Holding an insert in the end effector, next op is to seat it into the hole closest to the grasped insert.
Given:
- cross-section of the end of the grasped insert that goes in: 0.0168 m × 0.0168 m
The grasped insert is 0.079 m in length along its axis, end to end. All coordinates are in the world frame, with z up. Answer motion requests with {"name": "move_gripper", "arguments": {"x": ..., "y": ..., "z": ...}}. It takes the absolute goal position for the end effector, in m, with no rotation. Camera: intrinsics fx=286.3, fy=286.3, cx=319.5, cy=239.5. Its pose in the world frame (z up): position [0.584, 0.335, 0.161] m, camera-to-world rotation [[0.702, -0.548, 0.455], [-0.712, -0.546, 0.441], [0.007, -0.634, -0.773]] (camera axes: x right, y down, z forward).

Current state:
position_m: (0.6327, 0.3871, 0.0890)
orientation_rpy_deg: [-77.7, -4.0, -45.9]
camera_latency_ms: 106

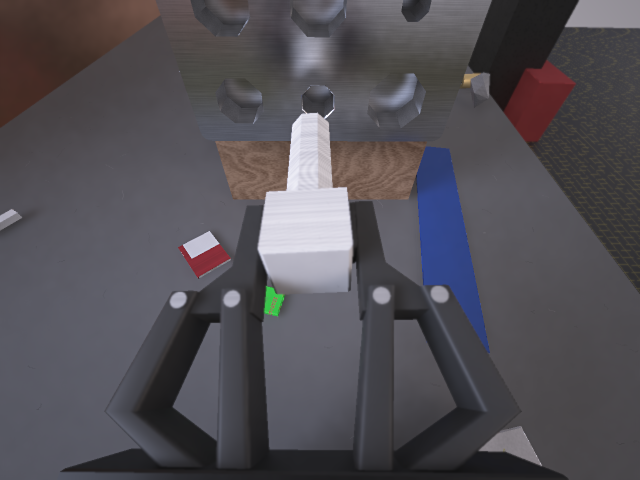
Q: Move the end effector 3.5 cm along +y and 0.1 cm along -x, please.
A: {"name": "move_gripper", "arguments": {"x": 0.6317, "y": 0.4221, "z": 0.0890}}

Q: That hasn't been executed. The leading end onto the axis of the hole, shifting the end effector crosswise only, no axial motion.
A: {"name": "move_gripper", "arguments": {"x": 0.6351, "y": 0.3847, "z": 0.0892}}
